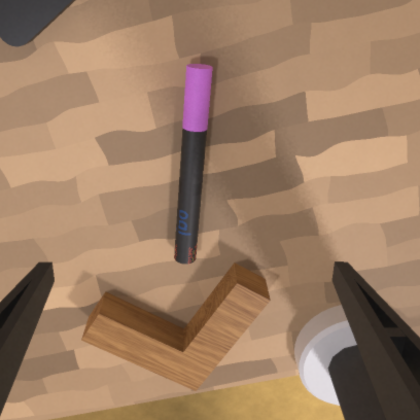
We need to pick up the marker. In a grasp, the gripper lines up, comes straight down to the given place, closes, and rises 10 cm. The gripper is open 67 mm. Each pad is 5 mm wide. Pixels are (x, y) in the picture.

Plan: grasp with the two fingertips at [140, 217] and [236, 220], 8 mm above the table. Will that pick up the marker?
Yes
